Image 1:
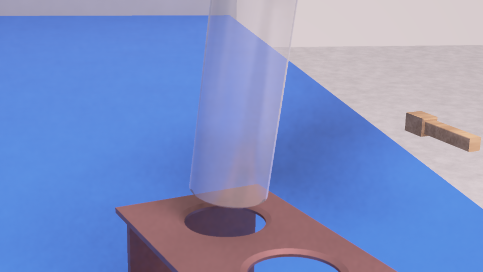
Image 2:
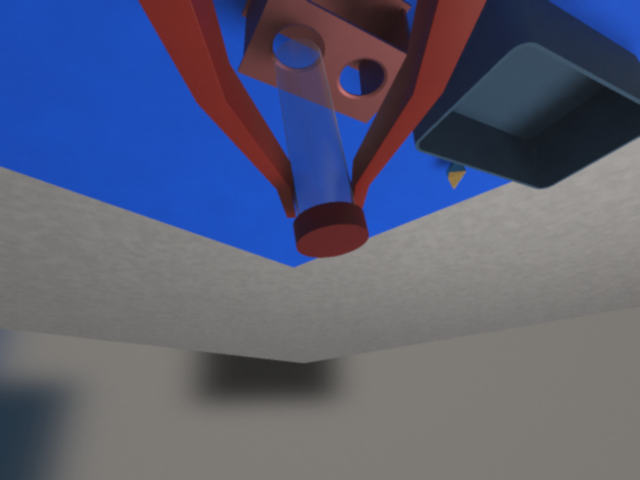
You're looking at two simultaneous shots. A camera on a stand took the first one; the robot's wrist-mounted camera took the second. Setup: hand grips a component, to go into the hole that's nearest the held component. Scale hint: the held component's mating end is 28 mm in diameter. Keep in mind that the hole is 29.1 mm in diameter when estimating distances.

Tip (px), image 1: (228, 192)
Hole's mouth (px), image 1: (225, 218)
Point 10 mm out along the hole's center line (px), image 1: (225, 191)
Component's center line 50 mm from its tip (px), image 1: (246, 55)
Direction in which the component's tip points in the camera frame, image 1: [-0.13, 0.93, 0.34]
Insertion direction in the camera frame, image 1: [-0.02, 0.96, 0.28]
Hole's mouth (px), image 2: (297, 49)
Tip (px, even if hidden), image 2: (297, 58)
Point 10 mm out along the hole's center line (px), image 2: (297, 61)
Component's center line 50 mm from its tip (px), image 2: (310, 125)
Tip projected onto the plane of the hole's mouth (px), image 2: (297, 47)
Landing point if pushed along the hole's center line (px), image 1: (227, 217)
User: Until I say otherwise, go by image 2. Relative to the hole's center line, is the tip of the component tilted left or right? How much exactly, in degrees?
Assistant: Left, 7°
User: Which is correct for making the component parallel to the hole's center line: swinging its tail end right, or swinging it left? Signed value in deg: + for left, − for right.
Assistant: 7
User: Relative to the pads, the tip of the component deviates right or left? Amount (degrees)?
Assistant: Left, 7°
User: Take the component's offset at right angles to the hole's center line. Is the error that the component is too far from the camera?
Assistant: No
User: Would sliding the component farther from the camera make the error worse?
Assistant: No
